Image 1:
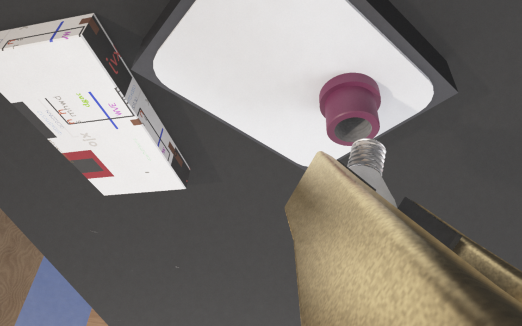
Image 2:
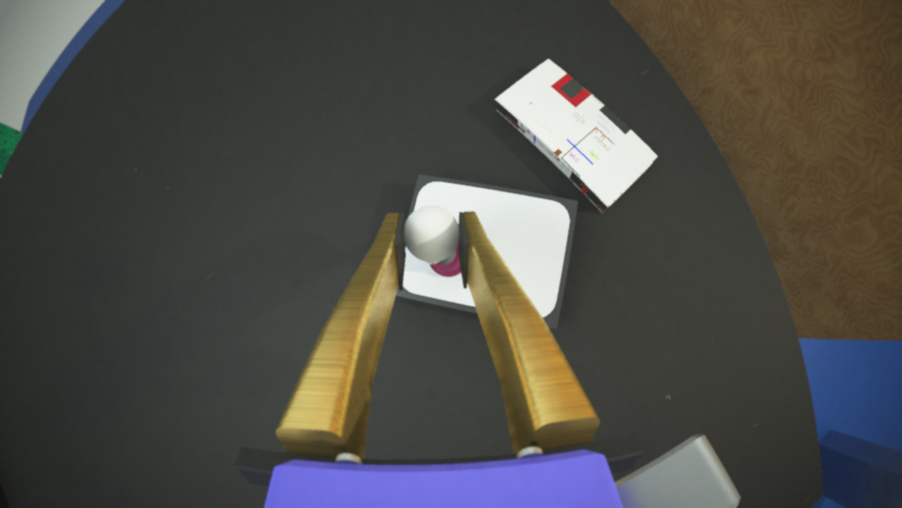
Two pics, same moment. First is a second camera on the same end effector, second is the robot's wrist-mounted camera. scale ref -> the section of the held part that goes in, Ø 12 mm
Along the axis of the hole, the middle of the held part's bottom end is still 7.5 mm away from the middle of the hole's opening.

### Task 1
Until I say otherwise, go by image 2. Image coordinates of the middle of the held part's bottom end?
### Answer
(432, 253)
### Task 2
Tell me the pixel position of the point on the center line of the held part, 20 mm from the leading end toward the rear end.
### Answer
(431, 239)
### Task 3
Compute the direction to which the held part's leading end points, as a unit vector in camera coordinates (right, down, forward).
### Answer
[-0.04, 0.33, 0.94]
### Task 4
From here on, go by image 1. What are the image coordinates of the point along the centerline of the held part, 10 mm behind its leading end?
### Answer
(364, 171)
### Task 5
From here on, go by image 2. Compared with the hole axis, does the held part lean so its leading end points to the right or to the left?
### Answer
Left
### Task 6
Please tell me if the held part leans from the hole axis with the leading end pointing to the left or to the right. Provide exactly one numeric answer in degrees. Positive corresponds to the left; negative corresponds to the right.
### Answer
+11
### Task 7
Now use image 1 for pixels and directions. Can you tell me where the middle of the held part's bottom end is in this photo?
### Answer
(368, 148)
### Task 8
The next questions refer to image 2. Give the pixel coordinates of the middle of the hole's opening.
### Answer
(443, 252)
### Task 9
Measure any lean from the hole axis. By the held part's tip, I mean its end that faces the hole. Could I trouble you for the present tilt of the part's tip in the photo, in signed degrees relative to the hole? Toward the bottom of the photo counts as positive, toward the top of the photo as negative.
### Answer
+10°
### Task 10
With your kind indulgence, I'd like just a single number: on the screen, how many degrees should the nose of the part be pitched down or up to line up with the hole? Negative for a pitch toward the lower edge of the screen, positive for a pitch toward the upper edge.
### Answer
+10°
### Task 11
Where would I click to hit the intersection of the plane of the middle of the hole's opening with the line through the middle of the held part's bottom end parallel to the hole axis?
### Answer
(434, 256)
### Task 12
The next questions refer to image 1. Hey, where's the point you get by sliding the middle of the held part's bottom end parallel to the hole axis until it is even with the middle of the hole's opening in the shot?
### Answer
(366, 132)
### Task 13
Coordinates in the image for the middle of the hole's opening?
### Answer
(352, 130)
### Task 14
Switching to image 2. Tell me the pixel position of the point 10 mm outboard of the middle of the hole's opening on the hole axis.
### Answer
(440, 249)
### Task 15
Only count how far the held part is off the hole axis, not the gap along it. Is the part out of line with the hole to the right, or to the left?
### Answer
left
